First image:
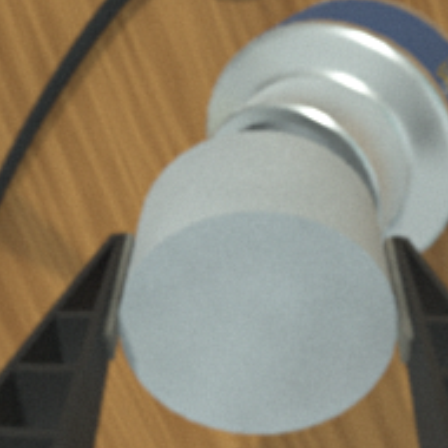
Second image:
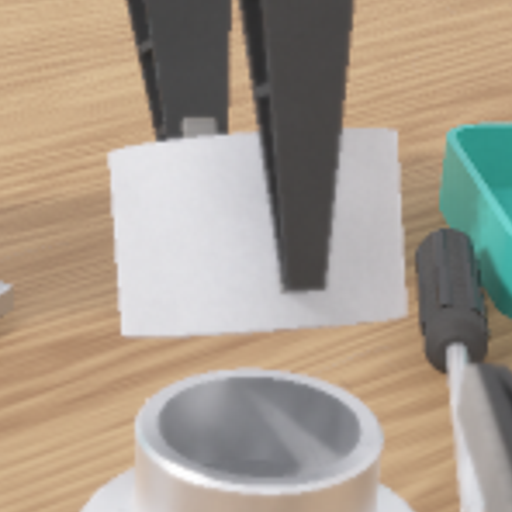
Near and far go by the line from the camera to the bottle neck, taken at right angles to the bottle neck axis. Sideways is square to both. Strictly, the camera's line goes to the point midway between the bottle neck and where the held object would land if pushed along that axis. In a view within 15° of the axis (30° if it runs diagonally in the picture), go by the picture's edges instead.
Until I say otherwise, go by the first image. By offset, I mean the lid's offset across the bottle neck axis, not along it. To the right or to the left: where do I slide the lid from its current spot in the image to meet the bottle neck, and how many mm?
To the left, 1.8 mm
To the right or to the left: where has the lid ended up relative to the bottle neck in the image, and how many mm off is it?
To the right, 1.8 mm
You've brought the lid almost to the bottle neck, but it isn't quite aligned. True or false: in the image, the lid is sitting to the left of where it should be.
False
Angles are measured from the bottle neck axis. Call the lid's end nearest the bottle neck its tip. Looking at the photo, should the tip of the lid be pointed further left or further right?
It should be pointed further right.
